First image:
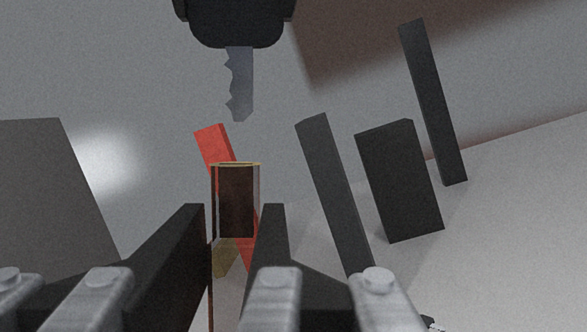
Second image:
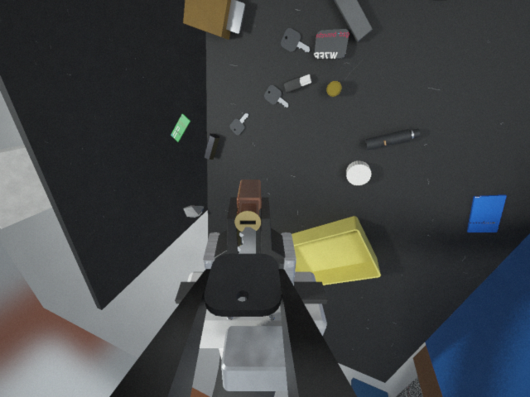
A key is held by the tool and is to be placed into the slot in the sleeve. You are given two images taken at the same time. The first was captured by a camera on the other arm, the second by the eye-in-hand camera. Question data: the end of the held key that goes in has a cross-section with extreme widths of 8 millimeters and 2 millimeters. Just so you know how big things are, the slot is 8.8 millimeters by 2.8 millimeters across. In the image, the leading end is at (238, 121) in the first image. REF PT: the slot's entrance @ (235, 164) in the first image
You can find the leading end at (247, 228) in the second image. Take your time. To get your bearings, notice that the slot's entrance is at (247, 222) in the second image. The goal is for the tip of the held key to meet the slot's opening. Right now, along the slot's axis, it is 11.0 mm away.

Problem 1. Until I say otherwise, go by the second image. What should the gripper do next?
Move the key 3.5 mm away from the viewer. Then push it straight in.
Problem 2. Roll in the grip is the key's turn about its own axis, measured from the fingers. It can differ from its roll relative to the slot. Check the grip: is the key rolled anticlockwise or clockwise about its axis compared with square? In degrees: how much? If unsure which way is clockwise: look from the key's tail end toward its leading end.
0 degrees
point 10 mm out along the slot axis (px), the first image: (235, 125)
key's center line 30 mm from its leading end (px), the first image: (236, 5)
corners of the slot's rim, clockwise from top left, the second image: (239, 220), (256, 220), (256, 224), (239, 224)
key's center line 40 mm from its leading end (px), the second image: (242, 301)
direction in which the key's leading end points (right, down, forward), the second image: [0.00, -0.43, 0.90]
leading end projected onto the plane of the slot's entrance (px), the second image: (248, 216)
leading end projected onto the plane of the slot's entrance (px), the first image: (239, 162)
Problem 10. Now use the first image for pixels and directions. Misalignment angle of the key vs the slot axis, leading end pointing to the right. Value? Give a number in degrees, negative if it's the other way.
0
